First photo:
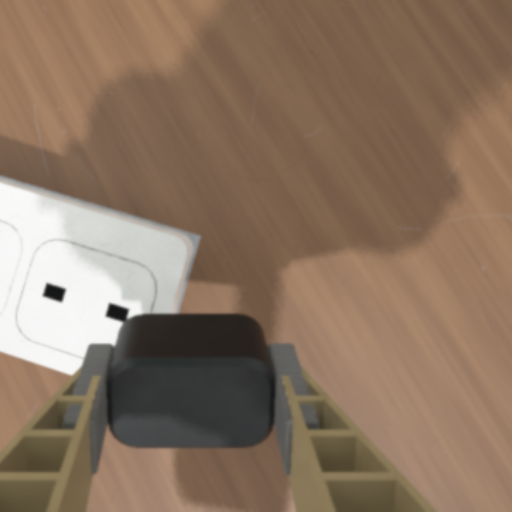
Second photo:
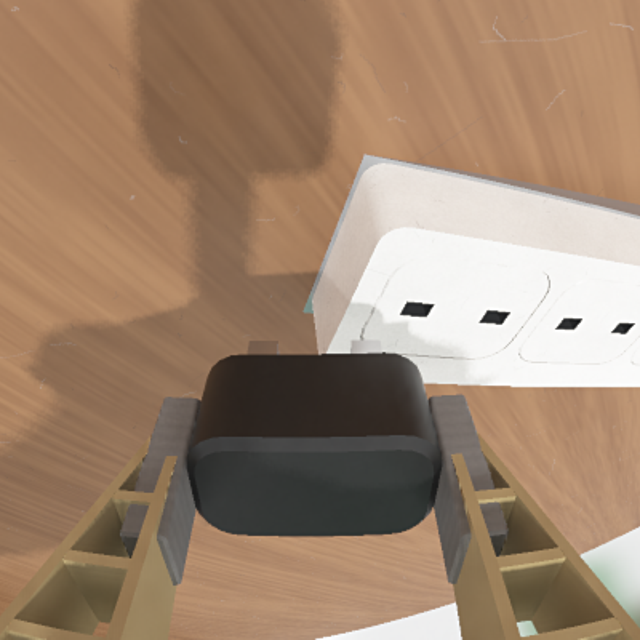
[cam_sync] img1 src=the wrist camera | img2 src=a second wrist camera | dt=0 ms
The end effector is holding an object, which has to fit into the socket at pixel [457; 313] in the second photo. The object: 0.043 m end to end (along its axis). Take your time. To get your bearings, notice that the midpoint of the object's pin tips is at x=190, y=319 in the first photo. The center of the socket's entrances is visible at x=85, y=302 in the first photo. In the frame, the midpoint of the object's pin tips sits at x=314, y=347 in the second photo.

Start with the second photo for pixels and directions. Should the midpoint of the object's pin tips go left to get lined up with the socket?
no
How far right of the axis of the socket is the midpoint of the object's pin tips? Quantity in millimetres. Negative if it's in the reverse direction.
-33.6
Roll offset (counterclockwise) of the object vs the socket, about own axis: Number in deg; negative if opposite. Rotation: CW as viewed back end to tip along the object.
+15.6
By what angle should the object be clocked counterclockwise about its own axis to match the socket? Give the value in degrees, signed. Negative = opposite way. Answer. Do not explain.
-15.6
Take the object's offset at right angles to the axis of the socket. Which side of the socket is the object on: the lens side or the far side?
the lens side
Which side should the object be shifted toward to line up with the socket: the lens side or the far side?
the far side
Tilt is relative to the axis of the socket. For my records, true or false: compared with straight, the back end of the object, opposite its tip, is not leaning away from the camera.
True
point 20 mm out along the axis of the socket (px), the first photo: x=67, y=312
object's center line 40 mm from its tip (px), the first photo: x=190, y=400
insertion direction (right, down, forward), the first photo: [0.09, 0.08, 0.99]
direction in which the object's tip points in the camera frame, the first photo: [0.00, -0.24, 0.97]
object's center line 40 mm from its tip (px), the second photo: x=314, y=485
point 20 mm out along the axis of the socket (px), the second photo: x=480, y=381
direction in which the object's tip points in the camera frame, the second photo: [0.01, -0.39, 0.92]
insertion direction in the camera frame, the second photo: [-0.08, -0.65, 0.75]
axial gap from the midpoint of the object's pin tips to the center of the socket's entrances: 8.3 mm
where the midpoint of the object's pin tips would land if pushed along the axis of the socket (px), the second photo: x=311, y=318
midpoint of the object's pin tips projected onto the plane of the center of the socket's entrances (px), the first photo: x=193, y=314
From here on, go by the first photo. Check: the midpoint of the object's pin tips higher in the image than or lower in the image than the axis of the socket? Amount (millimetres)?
lower, 3.4 mm
